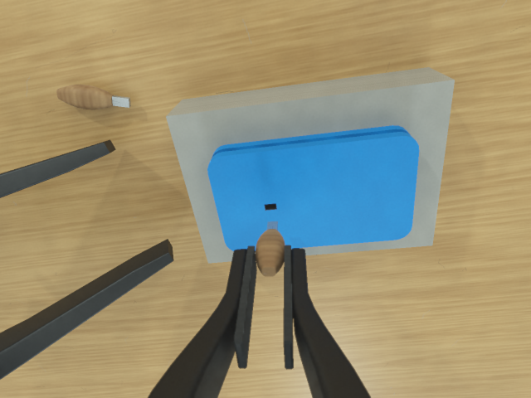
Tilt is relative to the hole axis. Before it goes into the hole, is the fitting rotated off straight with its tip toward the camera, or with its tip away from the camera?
It's rotated with its tip away from the camera.
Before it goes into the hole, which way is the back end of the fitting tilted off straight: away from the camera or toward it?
The back end is tilted 6° toward the camera.
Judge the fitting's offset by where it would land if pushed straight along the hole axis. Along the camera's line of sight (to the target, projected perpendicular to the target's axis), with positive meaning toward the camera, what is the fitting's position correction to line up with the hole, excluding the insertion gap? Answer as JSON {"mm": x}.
{"mm": 3.1}
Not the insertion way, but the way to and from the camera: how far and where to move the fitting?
3.1 mm closer to the camera
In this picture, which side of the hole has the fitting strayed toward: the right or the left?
It has strayed toward the right.
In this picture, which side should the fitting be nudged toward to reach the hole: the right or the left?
It should be nudged toward the left.
